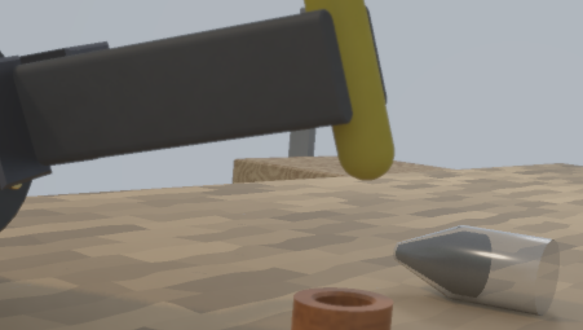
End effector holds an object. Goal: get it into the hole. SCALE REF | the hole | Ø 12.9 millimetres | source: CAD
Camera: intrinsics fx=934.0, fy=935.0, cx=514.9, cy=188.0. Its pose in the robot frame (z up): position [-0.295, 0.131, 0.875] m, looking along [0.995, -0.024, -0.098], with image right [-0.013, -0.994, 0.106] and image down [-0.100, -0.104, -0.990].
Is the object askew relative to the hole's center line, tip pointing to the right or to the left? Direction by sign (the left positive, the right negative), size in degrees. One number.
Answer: -17

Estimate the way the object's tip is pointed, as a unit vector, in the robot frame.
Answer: [0.11, -0.28, -0.95]

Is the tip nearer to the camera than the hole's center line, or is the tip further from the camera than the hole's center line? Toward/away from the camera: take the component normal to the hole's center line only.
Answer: Nearer

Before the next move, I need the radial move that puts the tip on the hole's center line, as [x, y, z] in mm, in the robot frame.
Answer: [1.3, 4.0, 0.0]

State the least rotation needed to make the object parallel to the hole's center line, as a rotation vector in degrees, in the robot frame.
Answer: [16, 6, 0]

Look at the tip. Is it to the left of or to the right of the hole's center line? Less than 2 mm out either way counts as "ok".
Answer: Right

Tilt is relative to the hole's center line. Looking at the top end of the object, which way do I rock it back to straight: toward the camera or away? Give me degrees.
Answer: Away from the camera, 4°

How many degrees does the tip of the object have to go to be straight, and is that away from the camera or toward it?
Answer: 4°, toward the camera

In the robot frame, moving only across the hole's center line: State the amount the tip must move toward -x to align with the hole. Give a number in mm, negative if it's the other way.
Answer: -1.3
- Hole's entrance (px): [344, 298]
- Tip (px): [372, 179]
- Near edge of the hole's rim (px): [343, 305]
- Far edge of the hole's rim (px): [344, 292]
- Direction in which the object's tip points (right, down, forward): [0.17, 0.96, 0.21]
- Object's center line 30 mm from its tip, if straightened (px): [384, 41]
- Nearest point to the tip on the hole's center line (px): [355, 176]
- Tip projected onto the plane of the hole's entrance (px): [360, 301]
